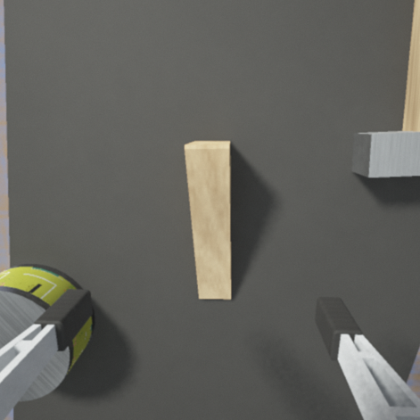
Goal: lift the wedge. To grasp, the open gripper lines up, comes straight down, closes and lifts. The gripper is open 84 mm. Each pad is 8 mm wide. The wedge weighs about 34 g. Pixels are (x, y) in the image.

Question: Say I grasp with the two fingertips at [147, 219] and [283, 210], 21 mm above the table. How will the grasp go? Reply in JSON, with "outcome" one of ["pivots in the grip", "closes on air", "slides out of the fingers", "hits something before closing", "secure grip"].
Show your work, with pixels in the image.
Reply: Way in: clear.
The fingers overlap it by 5 mm from their tips.
Width at the pads: 23 mm
Once gripped, the pads press on it head-on.
Weight: about 34 g
Center of mass: [212, 206], 3 mm horizontally from the middle of where it's gripped
The pads can hold that.
Answer: {"outcome": "secure grip"}
